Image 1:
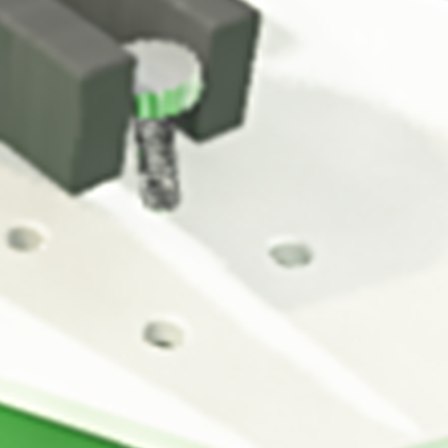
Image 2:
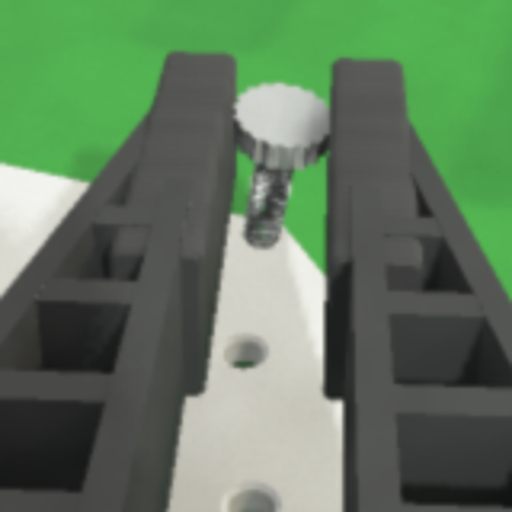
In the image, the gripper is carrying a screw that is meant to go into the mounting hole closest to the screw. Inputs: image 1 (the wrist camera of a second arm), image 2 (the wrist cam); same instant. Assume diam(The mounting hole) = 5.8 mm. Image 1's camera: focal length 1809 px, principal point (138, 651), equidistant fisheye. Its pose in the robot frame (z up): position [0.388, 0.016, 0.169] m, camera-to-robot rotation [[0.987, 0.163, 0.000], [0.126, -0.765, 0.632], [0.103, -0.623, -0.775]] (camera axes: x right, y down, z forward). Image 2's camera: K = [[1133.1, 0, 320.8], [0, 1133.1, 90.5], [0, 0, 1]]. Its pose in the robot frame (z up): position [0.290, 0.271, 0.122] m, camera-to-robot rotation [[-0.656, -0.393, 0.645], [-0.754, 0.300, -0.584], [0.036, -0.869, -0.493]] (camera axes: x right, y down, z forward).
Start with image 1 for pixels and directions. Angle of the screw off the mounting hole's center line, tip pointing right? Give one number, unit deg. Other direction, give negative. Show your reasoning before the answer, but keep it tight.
Tip at (161, 204)
20 mm back along its center line: (148, 70)
If it were straight, that would be at (180, 71)
The difference has a component of 32.1 px left
At about 8.52 px/mm, that's 32.1 / 8.52 = 3.8 mm
Its top leans asin(3.8 / 20) = 11° that way, so its tip points right
So: 11
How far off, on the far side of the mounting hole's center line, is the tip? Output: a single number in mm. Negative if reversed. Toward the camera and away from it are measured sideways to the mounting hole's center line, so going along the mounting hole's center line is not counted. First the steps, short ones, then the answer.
Image 1: tip at (161, 204), mounting hole at (164, 330)
Image 2: tip at (260, 236), mounting hole at (243, 350)
Let g be the gap along the axis, d the offset away from image 1's camera, and s the offset to the right in image 1
s ≈ -2.7 mm
In image 1 it looks 15.6 mm out along the axis: 0.76 g + 0.65 d = 15.6
In image 2 it looks 14.3 mm out along the axis: 0.74 g - 0.43 d + 0.52 s = 14.3
Solving: g = 20.9 mm, d = -0.5 mm
So: -0.5
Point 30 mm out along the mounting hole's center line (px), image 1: (192, 147)
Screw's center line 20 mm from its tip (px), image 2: (283, 117)
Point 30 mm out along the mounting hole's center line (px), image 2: (244, 171)
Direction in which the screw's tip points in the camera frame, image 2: [-0.17, 0.78, 0.60]
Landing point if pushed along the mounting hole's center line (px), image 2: (259, 359)
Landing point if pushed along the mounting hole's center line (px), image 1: (143, 330)
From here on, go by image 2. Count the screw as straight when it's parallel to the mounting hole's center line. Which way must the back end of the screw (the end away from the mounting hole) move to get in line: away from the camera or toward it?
Away from the camera
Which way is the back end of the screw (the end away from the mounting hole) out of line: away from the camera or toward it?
Toward it
